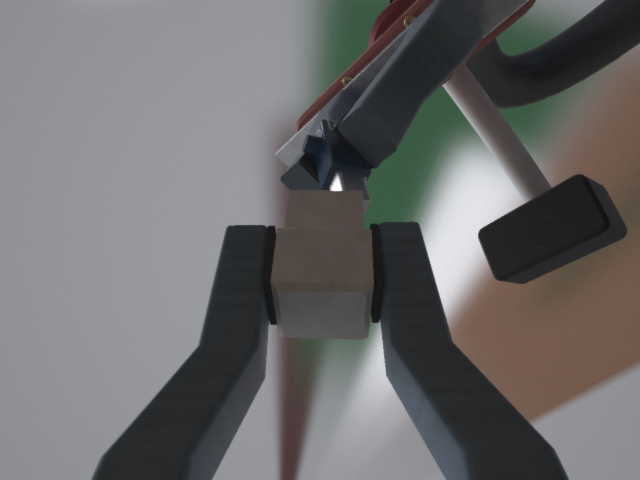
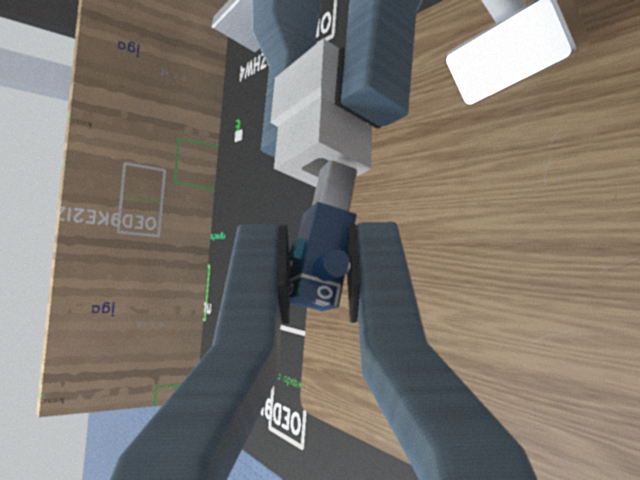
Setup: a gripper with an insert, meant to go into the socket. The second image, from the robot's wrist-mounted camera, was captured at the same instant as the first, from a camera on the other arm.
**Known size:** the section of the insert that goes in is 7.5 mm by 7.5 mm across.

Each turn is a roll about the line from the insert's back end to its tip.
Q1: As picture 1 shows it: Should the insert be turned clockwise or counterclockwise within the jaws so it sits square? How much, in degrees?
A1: Clockwise, 20 deg
